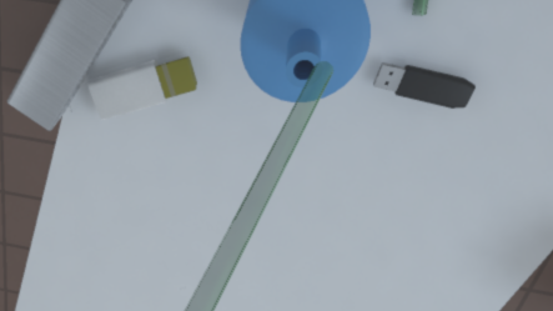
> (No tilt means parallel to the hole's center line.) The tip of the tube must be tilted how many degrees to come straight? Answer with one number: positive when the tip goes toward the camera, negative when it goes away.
-12°
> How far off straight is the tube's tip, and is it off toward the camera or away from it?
12°, toward the camera
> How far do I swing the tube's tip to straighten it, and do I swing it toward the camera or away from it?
12°, away from the camera
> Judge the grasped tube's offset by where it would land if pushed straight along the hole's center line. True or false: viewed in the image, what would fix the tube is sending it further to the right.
False
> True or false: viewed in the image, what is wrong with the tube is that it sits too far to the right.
True
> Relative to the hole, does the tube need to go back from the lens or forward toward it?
Back from the lens, 2.3 mm.
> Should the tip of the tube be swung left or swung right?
It should be swung left.
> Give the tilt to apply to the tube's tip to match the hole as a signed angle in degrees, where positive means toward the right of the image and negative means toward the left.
-17°
